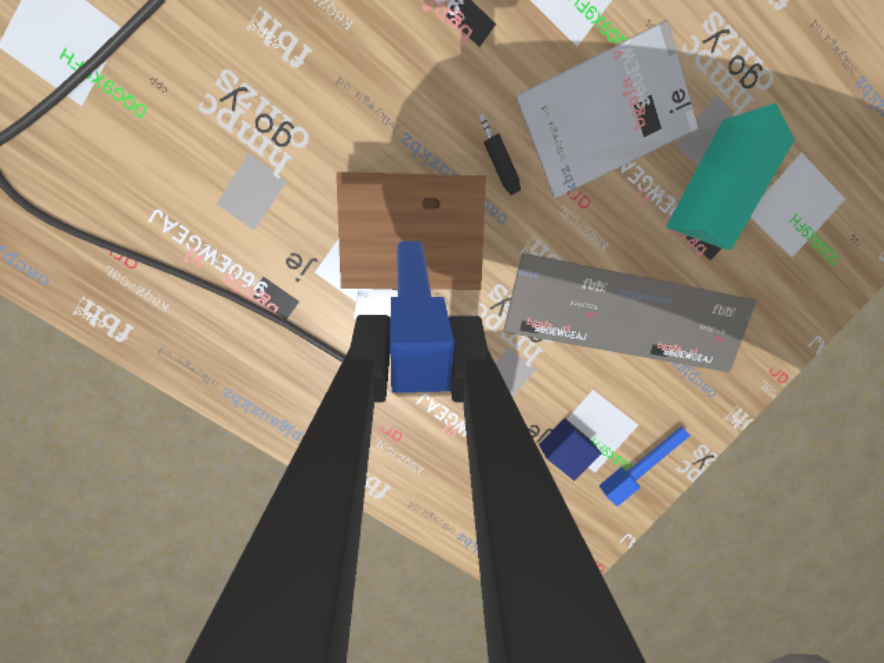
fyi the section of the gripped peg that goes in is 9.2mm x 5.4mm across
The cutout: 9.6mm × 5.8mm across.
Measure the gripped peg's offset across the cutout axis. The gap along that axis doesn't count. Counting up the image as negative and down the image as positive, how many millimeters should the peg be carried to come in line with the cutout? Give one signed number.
-18.0 mm
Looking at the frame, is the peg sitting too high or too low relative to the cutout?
Too low
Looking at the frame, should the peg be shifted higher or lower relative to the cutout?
Higher
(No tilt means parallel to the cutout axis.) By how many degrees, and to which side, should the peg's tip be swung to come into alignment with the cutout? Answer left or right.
2 degrees, right
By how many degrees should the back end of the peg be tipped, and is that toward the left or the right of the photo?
2°, toward the left.
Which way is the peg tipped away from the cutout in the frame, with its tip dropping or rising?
rising
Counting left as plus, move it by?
-11.2 mm
